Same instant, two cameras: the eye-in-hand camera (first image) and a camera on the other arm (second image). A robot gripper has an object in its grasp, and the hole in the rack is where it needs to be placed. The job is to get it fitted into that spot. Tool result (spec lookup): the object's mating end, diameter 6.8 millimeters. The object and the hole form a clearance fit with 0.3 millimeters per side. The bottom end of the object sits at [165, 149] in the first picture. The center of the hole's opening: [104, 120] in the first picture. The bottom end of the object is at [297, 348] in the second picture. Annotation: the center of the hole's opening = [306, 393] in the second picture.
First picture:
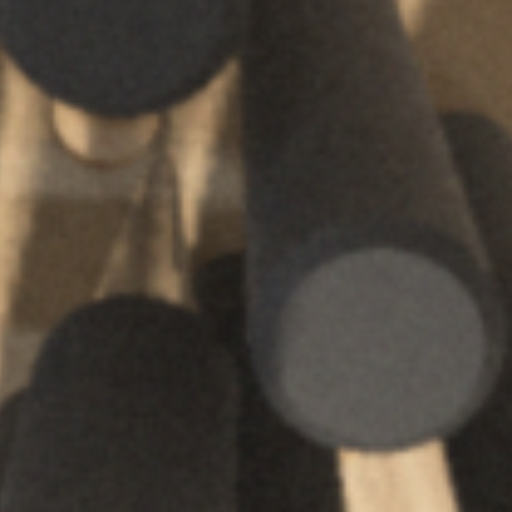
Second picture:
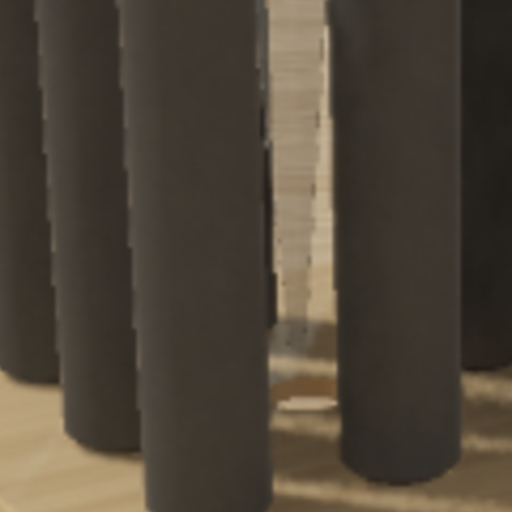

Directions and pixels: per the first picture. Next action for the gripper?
Move the object 0.4 cm left and 0.1 cm farther from the camera. Then push it straight in.

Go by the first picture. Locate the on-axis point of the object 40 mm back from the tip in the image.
[128, 434]

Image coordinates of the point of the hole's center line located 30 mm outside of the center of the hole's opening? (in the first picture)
[75, 296]

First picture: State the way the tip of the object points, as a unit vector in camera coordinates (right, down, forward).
[0.05, -0.23, 0.97]

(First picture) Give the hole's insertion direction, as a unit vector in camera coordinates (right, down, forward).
[0.03, -0.23, 0.97]

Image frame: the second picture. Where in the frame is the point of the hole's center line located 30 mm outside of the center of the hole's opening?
[297, 69]

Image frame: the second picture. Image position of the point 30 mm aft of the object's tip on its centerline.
[289, 11]

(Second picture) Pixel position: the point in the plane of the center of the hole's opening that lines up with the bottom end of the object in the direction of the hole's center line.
[299, 413]

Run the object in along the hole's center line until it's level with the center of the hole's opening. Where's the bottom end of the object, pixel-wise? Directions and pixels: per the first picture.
[167, 119]

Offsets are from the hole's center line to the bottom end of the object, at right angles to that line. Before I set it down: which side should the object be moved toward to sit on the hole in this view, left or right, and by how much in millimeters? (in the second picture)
Right, 1 millimeter
